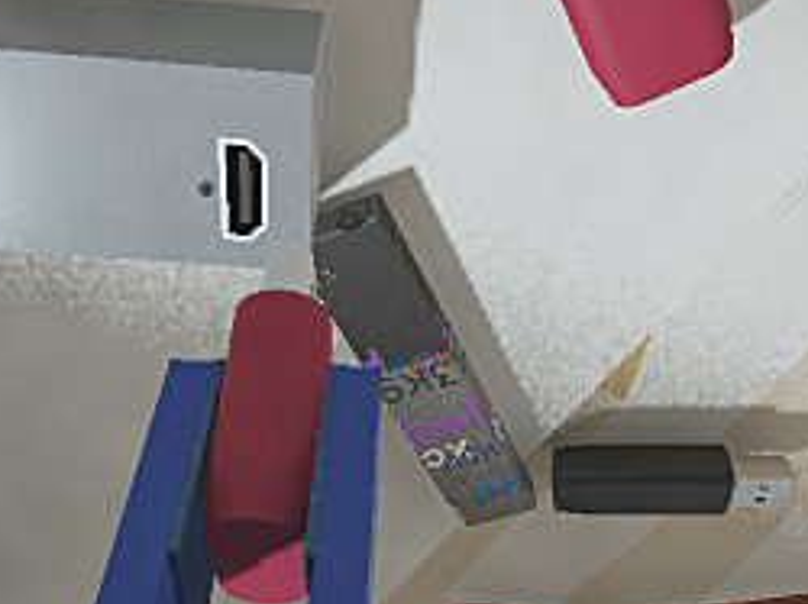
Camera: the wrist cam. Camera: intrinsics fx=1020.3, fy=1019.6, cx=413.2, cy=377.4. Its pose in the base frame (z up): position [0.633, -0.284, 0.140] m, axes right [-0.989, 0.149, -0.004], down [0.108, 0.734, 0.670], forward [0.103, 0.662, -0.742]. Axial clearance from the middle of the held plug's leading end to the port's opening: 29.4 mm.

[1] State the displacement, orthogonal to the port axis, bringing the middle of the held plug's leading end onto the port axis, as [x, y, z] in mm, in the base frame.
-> [10.9, 4.8, 0.0]

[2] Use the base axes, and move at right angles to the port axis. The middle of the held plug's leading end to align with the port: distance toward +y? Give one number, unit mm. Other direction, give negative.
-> 4.8

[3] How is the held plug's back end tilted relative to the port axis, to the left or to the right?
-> Right

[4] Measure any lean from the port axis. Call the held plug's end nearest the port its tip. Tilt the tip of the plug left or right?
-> Right

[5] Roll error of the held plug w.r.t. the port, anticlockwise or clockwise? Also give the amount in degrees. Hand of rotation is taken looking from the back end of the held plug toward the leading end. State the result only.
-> 3.0° anticlockwise

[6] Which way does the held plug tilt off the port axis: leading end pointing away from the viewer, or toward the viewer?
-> Toward

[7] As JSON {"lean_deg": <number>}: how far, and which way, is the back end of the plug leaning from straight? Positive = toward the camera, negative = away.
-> {"lean_deg": -11.3}

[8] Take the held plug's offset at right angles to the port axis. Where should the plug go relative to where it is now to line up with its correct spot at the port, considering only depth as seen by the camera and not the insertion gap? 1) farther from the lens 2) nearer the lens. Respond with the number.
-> 1

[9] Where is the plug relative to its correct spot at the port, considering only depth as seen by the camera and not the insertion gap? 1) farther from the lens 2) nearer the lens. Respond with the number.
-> 2
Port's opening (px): [244, 191]
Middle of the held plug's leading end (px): [295, 283]
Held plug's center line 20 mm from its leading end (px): [276, 435]
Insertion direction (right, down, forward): [0.00, -0.67, 0.74]
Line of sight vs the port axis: 33.0°
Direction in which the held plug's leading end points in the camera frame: [0.02, -0.80, 0.60]
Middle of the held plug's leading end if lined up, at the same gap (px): [211, 328]
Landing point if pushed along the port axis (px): [315, 150]
